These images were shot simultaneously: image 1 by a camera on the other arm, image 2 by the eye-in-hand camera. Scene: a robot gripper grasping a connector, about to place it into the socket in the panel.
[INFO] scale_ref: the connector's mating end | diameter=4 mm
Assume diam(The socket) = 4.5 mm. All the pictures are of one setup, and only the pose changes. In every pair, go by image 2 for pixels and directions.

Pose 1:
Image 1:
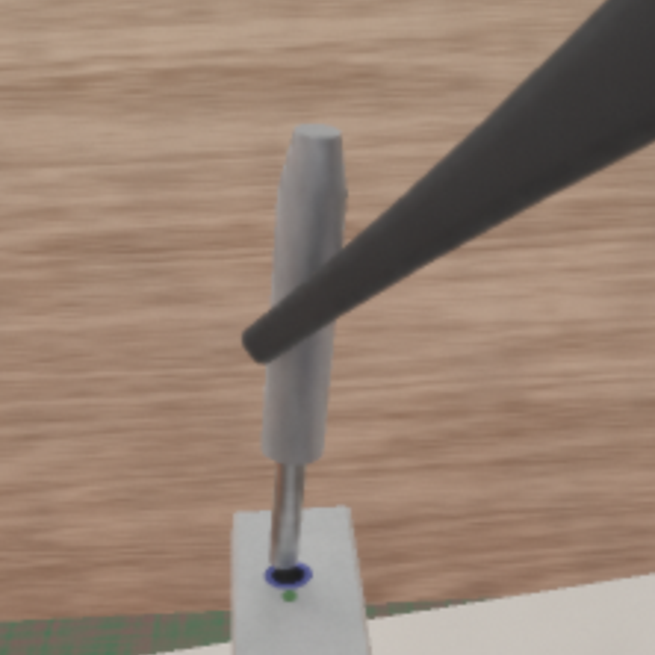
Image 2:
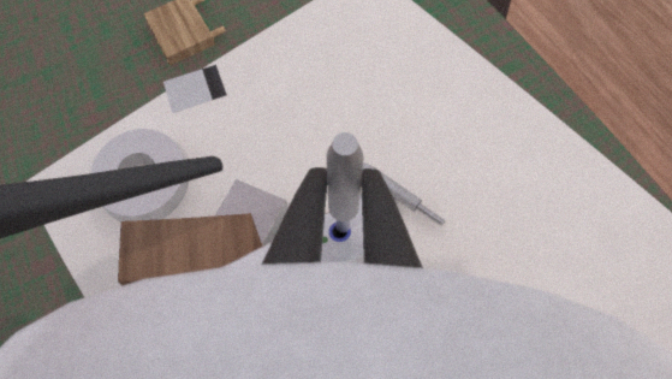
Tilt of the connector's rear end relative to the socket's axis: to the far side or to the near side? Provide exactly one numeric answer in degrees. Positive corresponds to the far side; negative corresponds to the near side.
-7
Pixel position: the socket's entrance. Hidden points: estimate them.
(339, 231)

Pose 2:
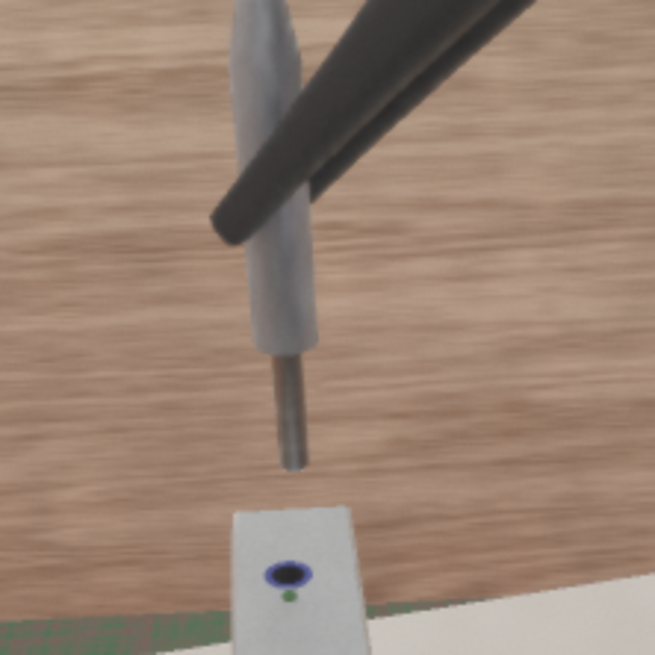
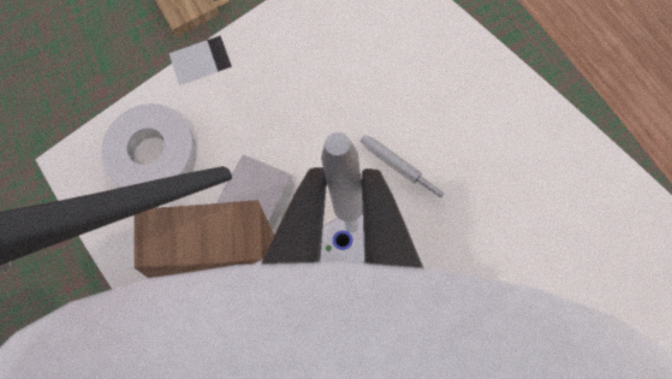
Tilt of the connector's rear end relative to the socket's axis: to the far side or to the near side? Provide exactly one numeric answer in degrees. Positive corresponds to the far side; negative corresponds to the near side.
0
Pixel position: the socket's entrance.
(342, 240)

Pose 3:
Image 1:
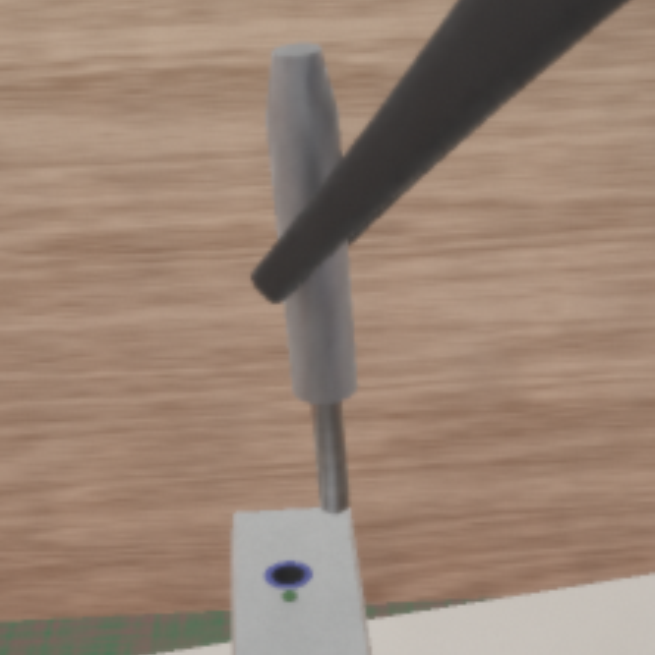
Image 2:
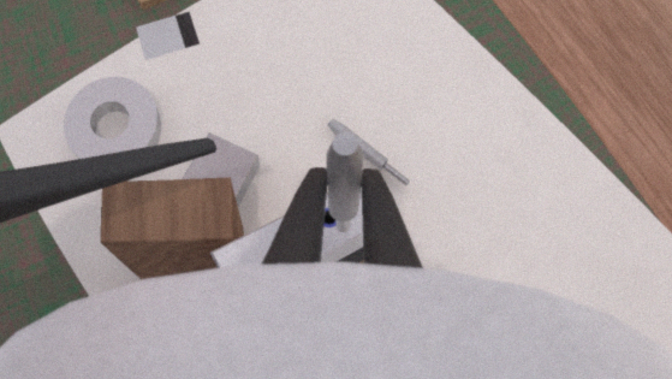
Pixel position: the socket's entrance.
(329, 217)

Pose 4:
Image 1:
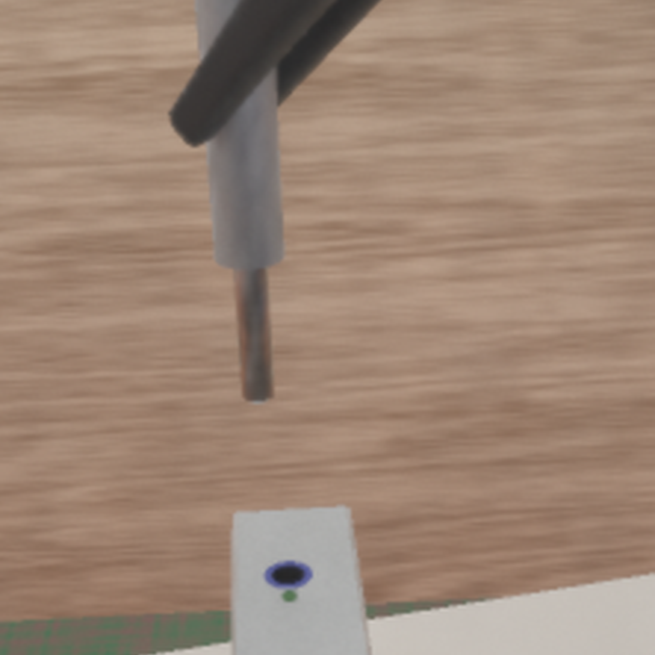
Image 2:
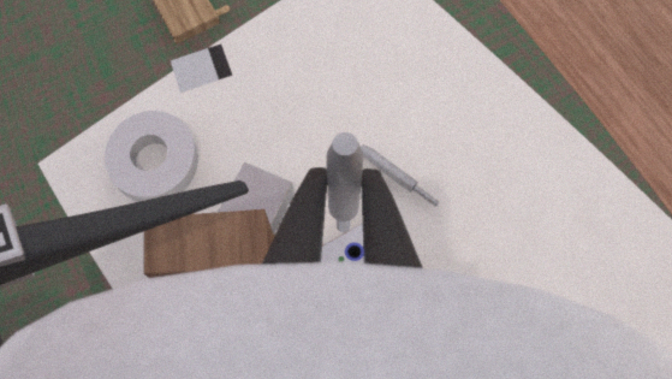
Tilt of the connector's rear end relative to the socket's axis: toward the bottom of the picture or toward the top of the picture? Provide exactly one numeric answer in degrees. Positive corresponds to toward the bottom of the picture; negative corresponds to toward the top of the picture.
0
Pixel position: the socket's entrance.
(354, 251)

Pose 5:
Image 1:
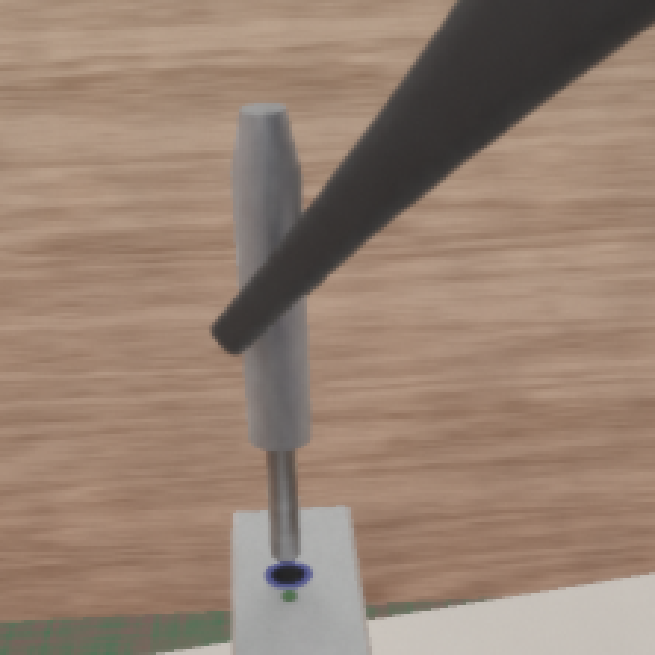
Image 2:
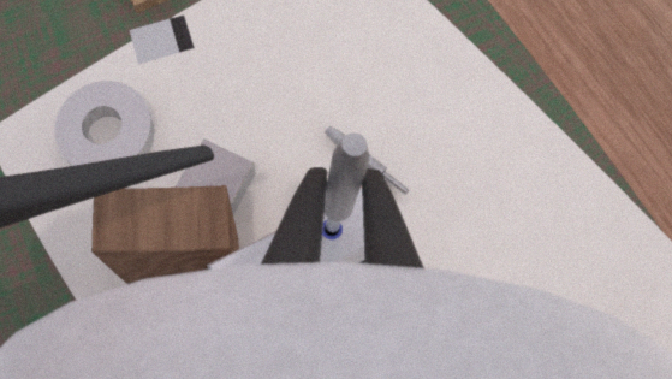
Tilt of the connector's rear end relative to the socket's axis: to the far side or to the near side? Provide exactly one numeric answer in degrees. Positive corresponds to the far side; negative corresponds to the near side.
0
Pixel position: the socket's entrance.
(331, 229)

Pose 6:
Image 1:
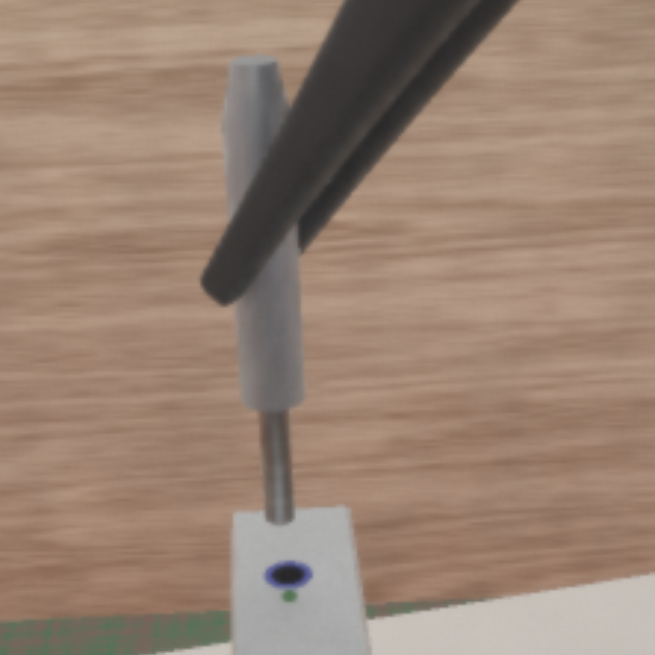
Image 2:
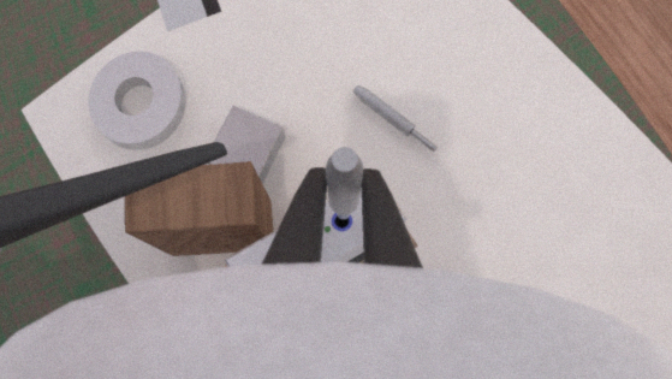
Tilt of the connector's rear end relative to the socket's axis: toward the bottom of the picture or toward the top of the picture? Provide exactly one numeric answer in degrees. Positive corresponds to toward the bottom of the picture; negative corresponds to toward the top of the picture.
0
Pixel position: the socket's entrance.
(341, 221)
